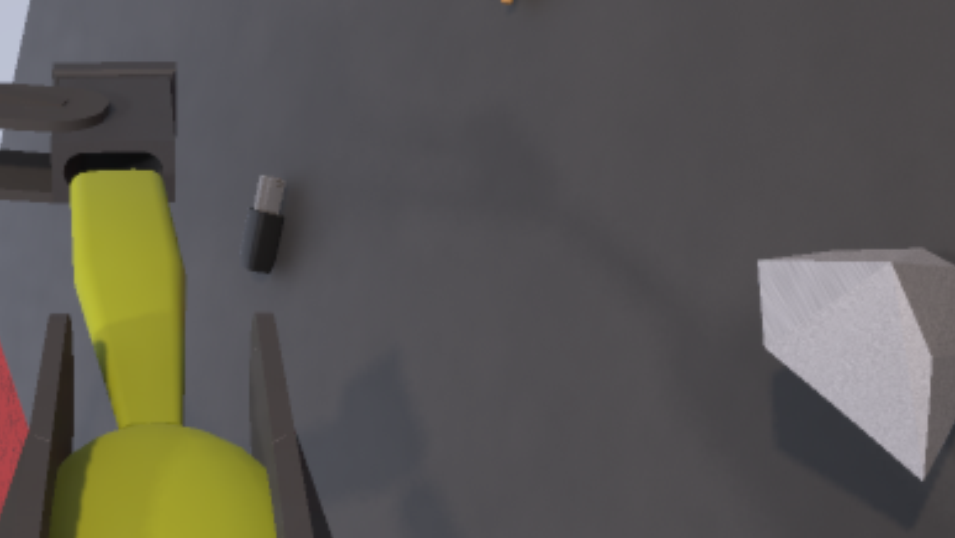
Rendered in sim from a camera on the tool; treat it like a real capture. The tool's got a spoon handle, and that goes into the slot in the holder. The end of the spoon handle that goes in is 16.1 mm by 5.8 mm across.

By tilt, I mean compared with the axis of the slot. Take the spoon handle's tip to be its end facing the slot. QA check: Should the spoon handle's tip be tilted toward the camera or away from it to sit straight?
The tip should be tilted 4° toward the camera.

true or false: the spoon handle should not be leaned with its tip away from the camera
true

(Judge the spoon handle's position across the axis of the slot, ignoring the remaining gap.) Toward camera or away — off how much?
3 mm toward the camera.

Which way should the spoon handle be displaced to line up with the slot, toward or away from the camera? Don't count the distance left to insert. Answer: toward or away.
away

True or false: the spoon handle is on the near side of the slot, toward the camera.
True

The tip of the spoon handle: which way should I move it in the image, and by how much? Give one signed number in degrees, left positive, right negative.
-3°

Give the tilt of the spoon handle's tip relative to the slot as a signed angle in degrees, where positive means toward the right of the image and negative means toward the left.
-3°
